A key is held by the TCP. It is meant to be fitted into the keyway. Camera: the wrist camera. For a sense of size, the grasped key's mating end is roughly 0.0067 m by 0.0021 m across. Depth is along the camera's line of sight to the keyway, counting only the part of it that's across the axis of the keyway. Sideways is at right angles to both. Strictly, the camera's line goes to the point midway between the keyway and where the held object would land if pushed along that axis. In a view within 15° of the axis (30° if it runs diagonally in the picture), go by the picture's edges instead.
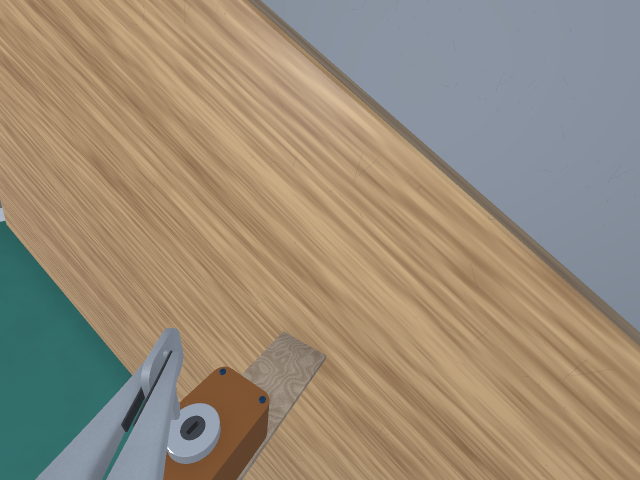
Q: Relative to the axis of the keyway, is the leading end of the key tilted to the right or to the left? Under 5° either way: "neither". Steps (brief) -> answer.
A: Leading end at (177, 416)
50 mm back along its center line: (159, 345)
If it were straight, that would be at (162, 348)
The difference has a component of 3.1 px to the left
At about 2.83 px/mm, that's 3.1 / 2.83 = 1.1 mm
Its back end leans asin(1.1 / 50) = 1° that way, so its leading end points to the right
Answer: neither
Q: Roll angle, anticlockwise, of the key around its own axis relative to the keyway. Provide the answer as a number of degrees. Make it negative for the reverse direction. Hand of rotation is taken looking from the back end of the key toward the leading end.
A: 31
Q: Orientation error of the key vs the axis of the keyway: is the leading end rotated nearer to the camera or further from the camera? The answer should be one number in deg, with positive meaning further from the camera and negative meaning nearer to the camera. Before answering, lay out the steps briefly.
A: If it were straight, the key would be seen about 32° from end-on
It's seen about 35° from end-on
Its back end leans 35 - 32 = 3° further from the camera, so its leading end points nearer to the camera
Answer: -3
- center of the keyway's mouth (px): (193, 427)
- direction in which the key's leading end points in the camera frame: [-0.08, 0.88, 0.47]
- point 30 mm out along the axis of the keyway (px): (187, 394)
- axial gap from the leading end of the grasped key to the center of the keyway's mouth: 16.7 mm
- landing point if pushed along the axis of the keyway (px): (180, 434)
